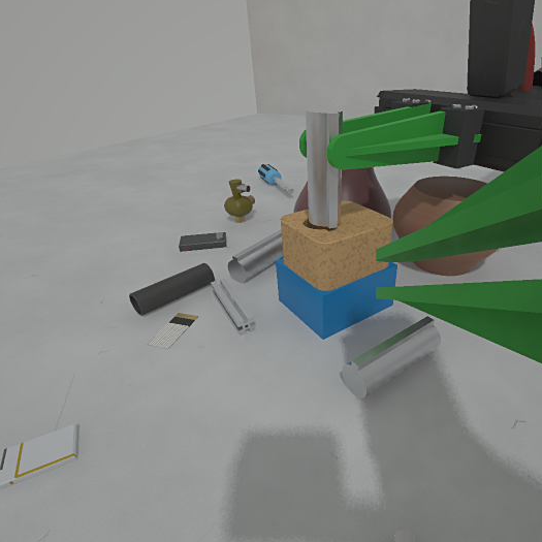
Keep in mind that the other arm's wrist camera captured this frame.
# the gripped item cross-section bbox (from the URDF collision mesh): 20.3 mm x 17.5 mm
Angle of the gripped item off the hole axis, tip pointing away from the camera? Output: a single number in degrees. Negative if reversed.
0

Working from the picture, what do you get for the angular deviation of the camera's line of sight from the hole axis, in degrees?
68 degrees

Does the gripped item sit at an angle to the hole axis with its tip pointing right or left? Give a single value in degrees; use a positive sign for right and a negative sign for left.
0

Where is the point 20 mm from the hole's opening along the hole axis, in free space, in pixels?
[319, 187]

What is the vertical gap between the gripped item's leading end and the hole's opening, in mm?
2.7 mm

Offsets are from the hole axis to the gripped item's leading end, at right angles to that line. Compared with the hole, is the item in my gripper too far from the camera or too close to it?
It's too close to the camera.

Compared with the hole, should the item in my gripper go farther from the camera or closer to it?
It should go farther from the camera.

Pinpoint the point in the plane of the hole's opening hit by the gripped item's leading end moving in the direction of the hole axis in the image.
[324, 224]

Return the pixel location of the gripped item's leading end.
[324, 220]

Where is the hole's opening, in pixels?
[320, 222]

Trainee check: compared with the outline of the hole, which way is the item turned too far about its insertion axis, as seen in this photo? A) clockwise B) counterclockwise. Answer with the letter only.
A

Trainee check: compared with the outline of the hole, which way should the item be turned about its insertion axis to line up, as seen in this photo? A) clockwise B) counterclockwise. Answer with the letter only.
B

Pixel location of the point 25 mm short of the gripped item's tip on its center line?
[324, 174]
